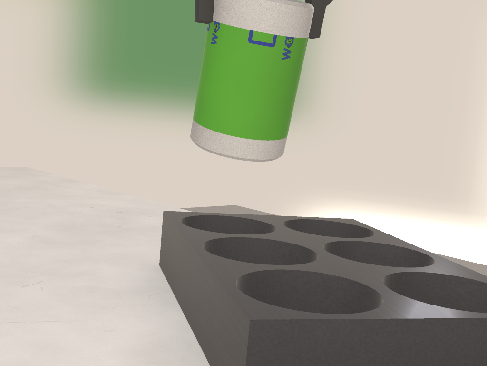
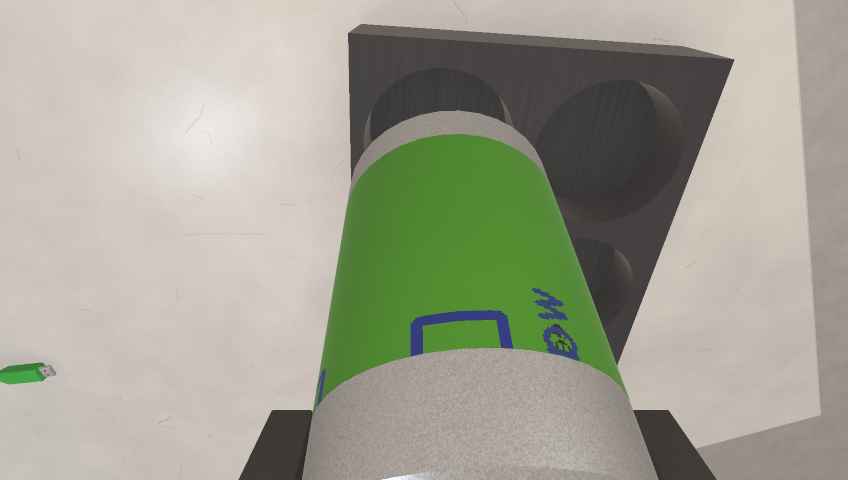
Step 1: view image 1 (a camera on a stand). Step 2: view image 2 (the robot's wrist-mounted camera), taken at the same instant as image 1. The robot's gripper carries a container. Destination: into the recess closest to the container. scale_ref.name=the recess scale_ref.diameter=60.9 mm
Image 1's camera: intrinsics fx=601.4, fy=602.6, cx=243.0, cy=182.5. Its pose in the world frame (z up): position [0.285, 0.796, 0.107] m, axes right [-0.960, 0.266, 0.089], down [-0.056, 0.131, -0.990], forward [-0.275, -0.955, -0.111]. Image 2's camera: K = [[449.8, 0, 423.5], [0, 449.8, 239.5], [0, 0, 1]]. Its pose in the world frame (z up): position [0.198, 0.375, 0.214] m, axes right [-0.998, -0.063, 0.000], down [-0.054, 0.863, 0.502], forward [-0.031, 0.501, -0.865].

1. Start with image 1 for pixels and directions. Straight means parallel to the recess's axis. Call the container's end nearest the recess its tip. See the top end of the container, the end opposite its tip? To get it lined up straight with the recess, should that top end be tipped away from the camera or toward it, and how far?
Away from the camera, 13 degrees.

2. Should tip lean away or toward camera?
toward

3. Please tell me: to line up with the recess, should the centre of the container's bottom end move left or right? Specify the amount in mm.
0.8 mm left

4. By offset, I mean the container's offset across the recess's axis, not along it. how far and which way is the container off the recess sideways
0.8 mm right
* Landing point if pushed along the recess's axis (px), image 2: [441, 145]
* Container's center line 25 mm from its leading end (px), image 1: [243, 107]
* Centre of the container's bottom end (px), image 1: [236, 146]
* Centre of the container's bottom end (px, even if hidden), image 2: [447, 195]
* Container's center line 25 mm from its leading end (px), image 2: [452, 253]
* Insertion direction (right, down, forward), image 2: [0.00, -0.50, 0.87]
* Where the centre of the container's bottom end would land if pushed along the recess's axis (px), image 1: [229, 223]
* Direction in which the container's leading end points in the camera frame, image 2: [-0.02, -0.69, 0.72]
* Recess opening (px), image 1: [228, 224]
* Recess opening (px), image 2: [439, 147]
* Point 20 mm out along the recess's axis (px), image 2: [440, 164]

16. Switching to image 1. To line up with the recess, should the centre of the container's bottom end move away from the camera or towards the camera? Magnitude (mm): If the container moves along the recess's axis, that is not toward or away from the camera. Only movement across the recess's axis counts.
1.3 mm towards
